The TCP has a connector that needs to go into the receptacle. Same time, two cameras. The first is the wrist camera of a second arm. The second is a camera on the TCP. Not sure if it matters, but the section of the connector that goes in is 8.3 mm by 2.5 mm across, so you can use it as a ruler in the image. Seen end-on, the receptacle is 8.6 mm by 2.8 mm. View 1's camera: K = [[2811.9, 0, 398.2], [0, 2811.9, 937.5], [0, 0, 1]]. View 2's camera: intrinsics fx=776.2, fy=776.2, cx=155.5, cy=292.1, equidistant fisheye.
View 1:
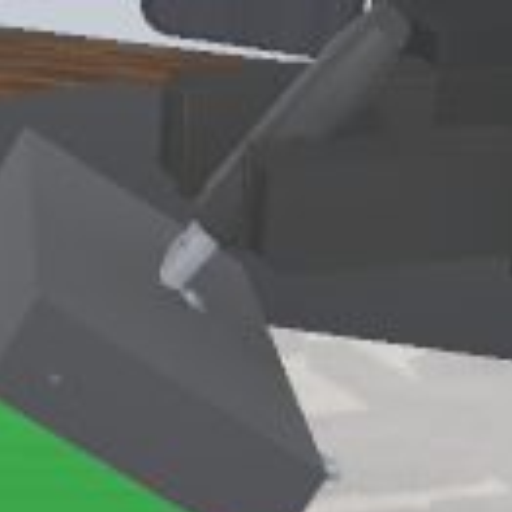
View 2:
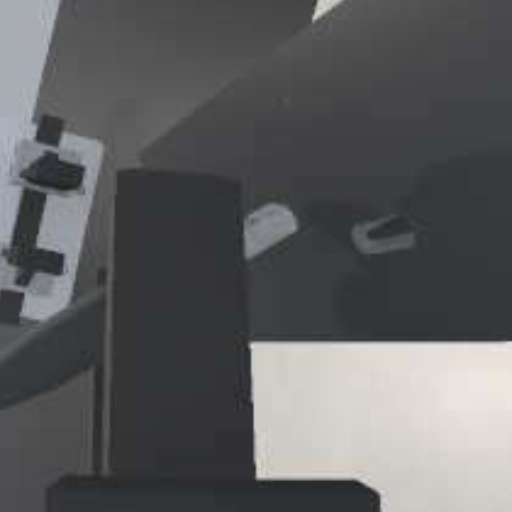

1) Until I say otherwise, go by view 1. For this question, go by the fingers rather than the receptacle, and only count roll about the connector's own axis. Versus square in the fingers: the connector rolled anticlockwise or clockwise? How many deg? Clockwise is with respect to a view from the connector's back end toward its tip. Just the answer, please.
Clockwise, 27°
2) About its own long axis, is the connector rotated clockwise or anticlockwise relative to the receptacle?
Clockwise
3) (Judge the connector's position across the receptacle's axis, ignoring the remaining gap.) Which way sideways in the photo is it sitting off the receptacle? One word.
left
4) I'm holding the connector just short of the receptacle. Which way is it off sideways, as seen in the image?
Left.
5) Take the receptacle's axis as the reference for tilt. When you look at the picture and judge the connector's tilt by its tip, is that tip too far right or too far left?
The tip is too far left.
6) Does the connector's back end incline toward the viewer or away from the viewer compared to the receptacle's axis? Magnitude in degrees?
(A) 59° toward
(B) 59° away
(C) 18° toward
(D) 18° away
C
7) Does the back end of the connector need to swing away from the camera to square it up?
Yes
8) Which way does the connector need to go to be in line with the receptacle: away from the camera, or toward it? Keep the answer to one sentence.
It needs to go away from the camera.
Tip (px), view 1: (174, 268)
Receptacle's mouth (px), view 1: (192, 299)
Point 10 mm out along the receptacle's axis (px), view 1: (247, 210)
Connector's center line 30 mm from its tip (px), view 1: (381, 35)
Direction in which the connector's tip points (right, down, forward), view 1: [-0.65, 0.56, 0.52]
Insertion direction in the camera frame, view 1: [-0.55, 0.79, 0.28]
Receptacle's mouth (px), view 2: (381, 235)
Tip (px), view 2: (285, 214)
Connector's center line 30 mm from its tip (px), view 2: (4, 380)
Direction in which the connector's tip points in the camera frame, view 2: [0.86, -0.51, -0.03]
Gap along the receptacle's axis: 2.8 mm
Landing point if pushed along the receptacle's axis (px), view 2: (308, 203)
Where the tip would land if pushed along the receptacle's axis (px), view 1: (158, 294)
